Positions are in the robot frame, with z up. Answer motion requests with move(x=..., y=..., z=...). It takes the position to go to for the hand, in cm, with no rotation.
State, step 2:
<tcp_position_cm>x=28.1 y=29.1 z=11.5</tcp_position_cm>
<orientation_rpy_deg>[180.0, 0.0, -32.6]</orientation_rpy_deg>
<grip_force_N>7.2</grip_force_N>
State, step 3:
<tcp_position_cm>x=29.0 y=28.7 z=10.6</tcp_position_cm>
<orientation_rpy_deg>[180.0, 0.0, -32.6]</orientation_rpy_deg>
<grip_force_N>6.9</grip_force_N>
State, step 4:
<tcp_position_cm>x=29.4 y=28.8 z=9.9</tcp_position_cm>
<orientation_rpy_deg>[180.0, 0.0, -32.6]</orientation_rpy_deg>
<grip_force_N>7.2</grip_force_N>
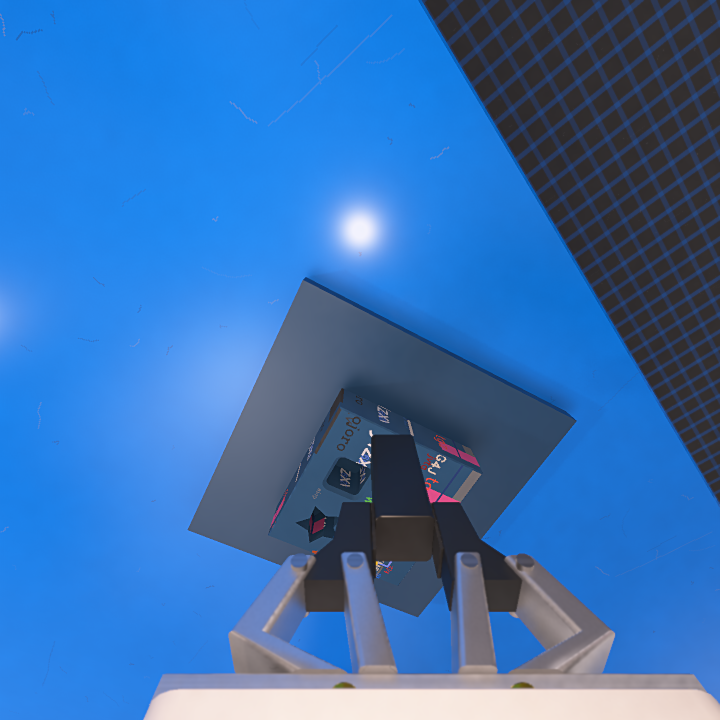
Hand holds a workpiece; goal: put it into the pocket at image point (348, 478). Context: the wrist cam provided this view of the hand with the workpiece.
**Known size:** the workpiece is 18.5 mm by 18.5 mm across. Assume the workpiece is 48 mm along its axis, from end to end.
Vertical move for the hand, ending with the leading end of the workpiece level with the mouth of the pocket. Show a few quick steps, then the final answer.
Now at x=29.4 y=28.8 z=9.9
Move by x=0.0 y=0.0 z=-2.6
x: 29.4 + 0.0 = 29.4
y: 28.8 + 0.0 = 28.8
z: 9.9 - 2.6 = 7.3
Answer: move(x=29.4, y=28.8, z=7.3)
